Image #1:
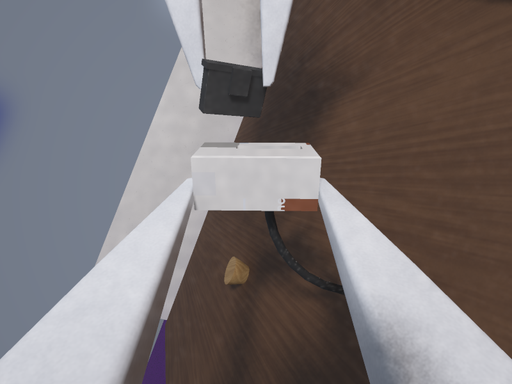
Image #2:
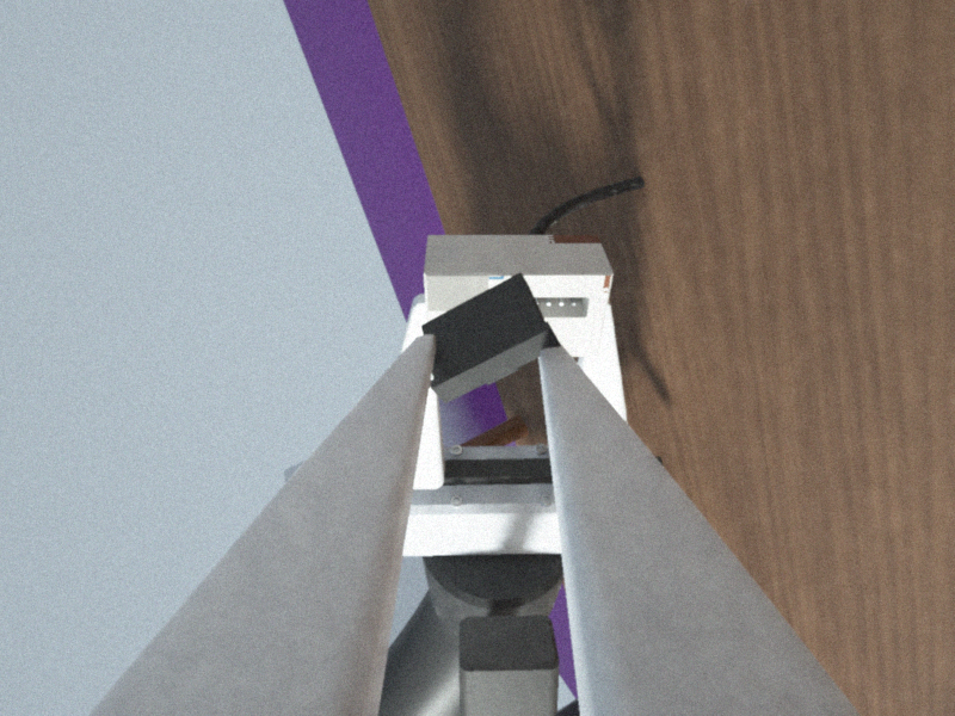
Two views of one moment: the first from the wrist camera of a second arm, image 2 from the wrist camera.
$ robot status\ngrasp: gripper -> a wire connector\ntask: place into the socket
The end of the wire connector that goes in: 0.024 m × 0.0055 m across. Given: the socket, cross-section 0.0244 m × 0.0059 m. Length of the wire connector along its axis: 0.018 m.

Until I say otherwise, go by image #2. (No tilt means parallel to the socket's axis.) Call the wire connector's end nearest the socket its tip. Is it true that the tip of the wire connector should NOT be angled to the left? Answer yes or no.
yes
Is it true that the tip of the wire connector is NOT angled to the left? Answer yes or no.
no
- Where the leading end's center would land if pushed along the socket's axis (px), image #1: (231, 142)
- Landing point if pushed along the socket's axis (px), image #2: (473, 278)
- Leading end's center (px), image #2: (474, 306)
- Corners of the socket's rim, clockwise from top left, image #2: (485, 297), (590, 297), (586, 318), (485, 318)
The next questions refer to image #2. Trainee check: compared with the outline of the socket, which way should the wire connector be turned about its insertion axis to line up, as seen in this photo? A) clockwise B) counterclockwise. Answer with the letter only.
A
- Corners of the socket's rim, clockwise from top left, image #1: (237, 145), (300, 145), (302, 149), (235, 148)
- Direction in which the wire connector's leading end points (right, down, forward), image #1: [-0.22, 0.84, 0.49]
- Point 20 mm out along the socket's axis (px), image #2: (547, 361)
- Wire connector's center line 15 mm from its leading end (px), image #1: (237, 73)
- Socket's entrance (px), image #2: (536, 307)
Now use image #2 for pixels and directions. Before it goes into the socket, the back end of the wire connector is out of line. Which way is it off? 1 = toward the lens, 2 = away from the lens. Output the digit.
2
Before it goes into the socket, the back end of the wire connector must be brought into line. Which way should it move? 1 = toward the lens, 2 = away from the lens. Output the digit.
1
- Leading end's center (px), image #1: (230, 113)
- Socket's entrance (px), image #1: (269, 147)
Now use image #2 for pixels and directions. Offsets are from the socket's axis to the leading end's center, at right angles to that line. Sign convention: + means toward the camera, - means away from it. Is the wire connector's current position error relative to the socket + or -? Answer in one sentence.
The error is +.
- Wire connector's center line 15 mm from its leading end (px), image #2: (492, 357)
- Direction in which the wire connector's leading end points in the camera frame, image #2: [-0.23, -0.73, 0.64]
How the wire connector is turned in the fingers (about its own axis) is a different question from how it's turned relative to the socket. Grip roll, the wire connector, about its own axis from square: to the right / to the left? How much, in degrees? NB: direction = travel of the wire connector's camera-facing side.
Left, 26°
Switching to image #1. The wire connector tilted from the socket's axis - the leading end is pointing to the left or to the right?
Left
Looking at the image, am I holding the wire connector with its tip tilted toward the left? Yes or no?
Yes
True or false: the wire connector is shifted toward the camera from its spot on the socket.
False
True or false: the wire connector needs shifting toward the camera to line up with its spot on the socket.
True
